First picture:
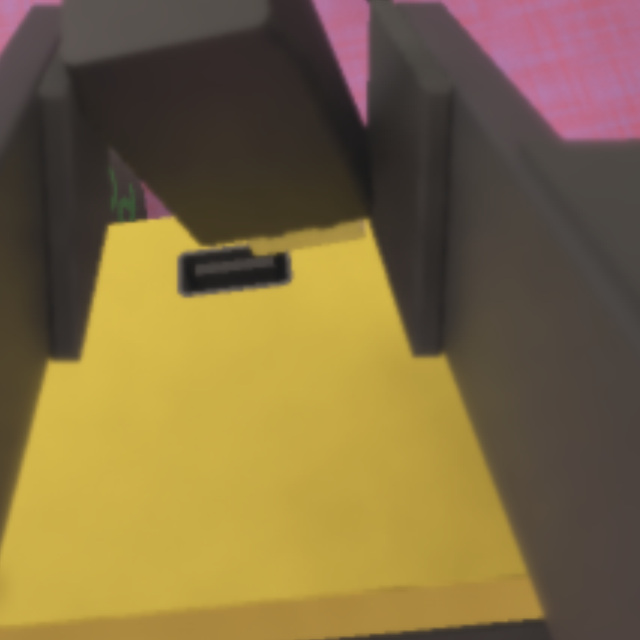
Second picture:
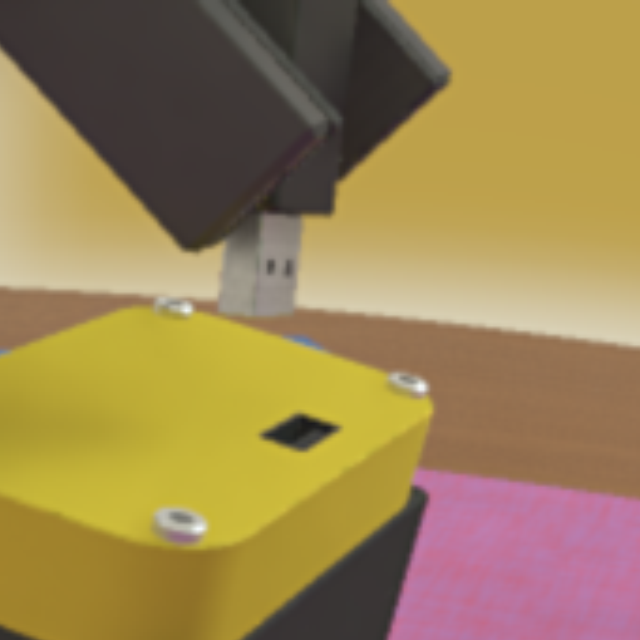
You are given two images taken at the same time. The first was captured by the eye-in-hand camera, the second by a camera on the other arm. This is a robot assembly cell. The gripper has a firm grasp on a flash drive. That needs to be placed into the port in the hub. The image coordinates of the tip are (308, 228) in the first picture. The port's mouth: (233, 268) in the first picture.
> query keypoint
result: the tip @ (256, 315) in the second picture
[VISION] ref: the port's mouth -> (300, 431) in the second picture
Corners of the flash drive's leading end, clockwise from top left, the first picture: (252, 217), (361, 198), (367, 238), (256, 257)
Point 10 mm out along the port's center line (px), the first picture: (222, 222)
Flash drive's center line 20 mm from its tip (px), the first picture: (262, 155)
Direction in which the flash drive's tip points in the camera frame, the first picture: [0.27, 0.46, 0.85]
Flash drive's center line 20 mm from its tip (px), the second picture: (273, 142)
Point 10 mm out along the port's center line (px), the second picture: (320, 355)
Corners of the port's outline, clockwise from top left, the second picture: (261, 436), (301, 414), (339, 427), (300, 450)
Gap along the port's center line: 1.5 cm
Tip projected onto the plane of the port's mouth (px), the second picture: (227, 436)
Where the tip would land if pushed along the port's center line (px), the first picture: (319, 298)
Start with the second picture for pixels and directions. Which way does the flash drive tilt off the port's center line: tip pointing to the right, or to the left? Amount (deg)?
8° right
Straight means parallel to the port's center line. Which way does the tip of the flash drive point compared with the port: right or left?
Right
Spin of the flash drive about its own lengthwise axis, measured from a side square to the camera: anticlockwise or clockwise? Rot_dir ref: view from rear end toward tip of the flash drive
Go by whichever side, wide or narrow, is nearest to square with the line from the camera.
Clockwise
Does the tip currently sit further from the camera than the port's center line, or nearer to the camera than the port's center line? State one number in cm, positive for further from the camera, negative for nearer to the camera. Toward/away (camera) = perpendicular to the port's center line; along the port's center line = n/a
-0.7
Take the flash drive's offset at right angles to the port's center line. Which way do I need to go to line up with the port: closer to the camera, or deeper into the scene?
Deeper into the scene.
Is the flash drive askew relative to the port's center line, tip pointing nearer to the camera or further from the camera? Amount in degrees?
12° nearer
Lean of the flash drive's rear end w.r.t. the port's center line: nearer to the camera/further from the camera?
Further
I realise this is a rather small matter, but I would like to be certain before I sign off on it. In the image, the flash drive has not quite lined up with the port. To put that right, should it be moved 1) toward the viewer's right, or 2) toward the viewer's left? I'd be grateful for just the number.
1
